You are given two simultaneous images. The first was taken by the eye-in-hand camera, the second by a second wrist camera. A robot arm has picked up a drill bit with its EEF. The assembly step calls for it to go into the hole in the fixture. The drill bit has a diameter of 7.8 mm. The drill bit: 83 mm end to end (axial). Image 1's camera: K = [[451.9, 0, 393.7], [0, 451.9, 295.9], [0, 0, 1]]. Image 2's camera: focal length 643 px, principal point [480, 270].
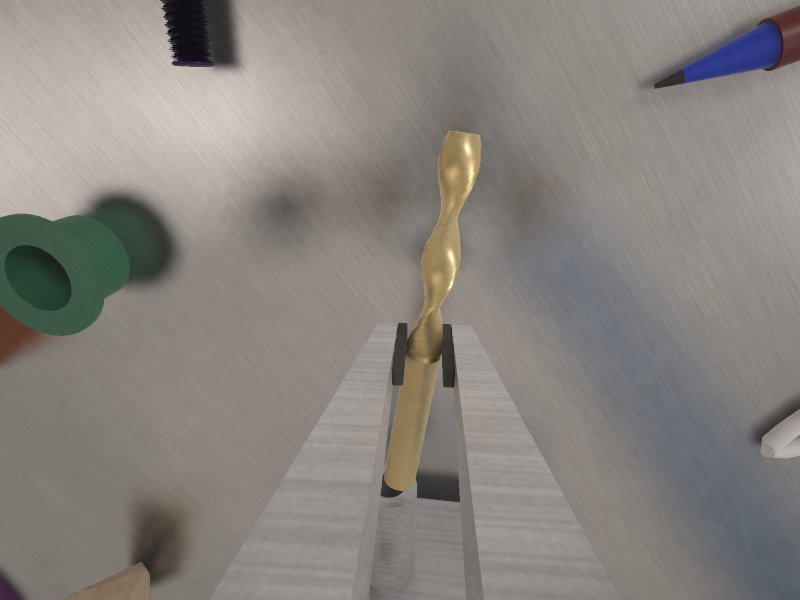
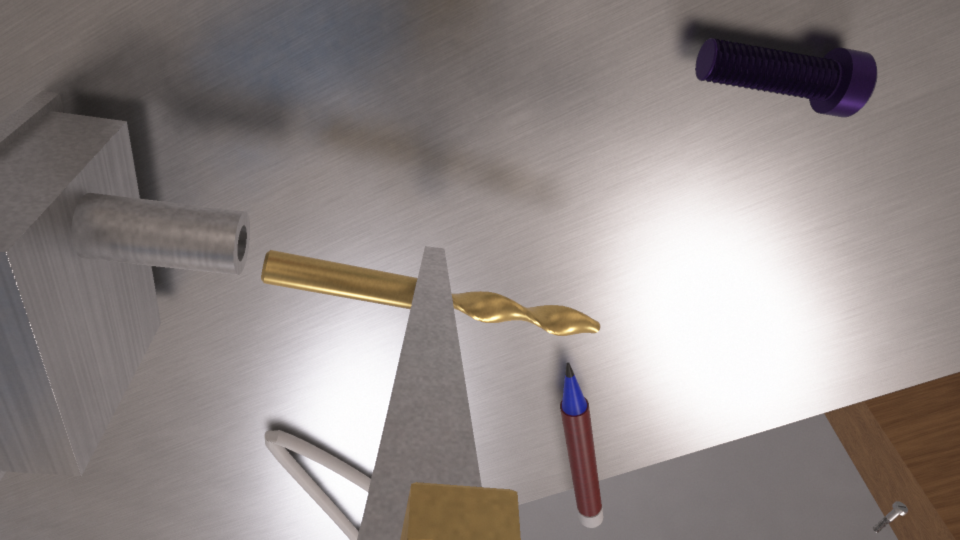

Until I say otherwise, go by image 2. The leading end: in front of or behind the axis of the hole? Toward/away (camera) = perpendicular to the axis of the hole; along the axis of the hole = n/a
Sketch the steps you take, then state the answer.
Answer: Image 2: leading end at [263, 265], hole at [242, 243]
Image 1: leading end at [399, 481], hole at [389, 484]
Let g be the gap along the axis, d the offset away from image 2's camera, and s the offset downward in image 2
s ≈ 4.6 mm
In image 2 it looks 5.1 mm out along the axis: 0.98 g + 0.22 d = 5.1
In image 1 it looks 2.4 mm across the axis (right is positive): 0.73 d + 0.69 s = 2.4
Solving: g = 5.4 mm, d = -1.1 mm
So: In front
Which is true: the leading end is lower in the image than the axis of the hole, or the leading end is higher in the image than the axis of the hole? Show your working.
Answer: Leading end at [263, 265], hole at [242, 243]
Gap along the axis ≈ 5.5 mm
Pushed straight in, it lands at [238, 263]
Its miss has a component of 20.2 px toward the bottom of the picture
Scale that way ≈ 4.4 px/mm
Offset = 20.2 / 4.4 = 4.6 mm
So: Lower
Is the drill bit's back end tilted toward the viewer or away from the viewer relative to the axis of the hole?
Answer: Away
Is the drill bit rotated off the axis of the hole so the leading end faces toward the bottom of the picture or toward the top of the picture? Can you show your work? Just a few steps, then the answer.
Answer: Leading end at [263, 265]
50 mm back along its center line: [472, 304]
If it were straight, that would be at [480, 289]
The difference has a component of 16.3 px toward the bottom of the picture
At about 4.12 px/mm, that's 16.3 / 4.12 = 4.0 mm
Its back end leans asin(4.0 / 50) = 5° that way, so its leading end points toward the top of the picture
So: Up
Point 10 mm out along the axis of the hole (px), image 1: [389, 455]
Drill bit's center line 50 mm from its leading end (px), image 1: [433, 298]
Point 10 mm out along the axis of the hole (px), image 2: [287, 248]
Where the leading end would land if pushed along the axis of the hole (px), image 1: [399, 497]
